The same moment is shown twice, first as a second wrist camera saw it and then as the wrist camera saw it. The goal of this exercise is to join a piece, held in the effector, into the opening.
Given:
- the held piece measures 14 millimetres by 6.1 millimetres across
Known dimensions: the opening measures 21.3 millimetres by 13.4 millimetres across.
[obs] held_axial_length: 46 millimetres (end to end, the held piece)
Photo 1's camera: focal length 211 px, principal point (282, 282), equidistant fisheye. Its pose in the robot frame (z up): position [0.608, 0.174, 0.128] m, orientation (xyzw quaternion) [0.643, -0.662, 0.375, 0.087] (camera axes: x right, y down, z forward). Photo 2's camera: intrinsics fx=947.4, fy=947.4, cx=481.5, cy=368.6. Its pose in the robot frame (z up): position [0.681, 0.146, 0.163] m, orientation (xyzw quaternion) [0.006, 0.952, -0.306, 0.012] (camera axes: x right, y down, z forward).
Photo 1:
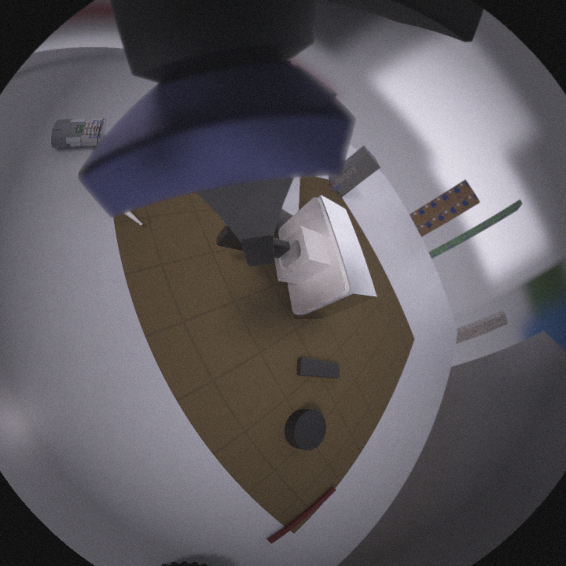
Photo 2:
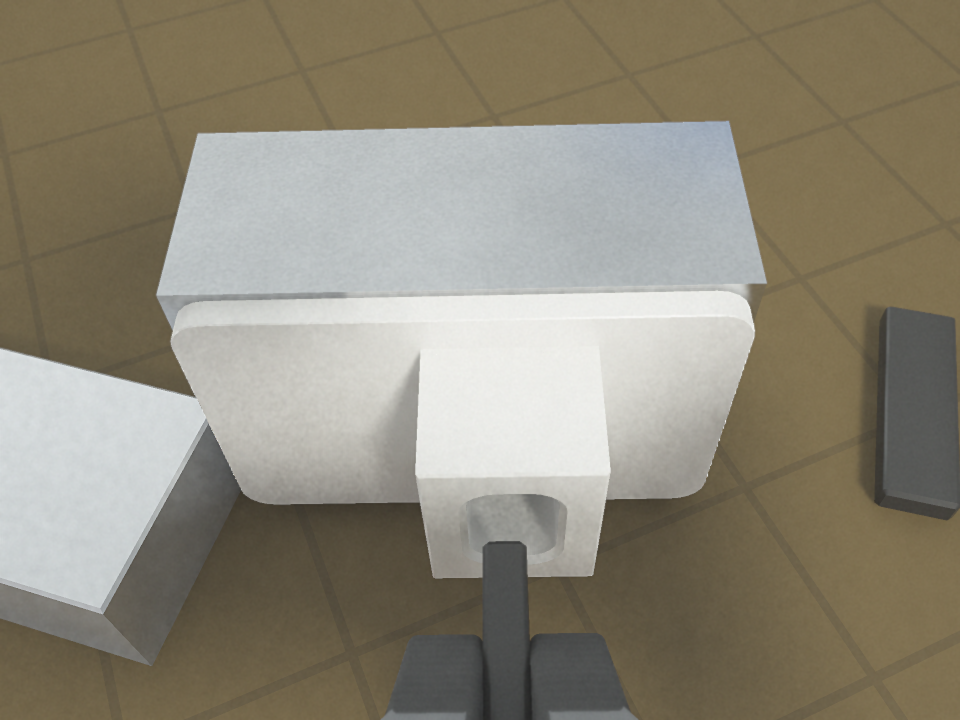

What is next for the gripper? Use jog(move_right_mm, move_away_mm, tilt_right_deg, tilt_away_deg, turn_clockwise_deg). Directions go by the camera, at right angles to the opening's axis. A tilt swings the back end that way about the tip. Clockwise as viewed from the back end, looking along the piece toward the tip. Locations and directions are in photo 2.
jog(1.3, 1.3, 0, 0, 0)
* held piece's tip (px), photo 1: (284, 250)
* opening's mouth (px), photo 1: (289, 254)
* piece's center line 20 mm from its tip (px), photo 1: (259, 244)
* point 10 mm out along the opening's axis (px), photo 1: (277, 251)
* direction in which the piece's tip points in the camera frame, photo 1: [0.79, 0.11, 0.61]
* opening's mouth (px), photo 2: (512, 531)
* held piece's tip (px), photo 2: (504, 559)
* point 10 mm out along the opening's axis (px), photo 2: (514, 596)
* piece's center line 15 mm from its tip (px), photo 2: (506, 664)
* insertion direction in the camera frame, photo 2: [0.00, -0.81, 0.58]
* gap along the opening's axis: 5.0 mm
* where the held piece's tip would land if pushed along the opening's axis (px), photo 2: (504, 528)
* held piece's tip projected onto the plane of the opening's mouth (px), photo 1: (289, 251)
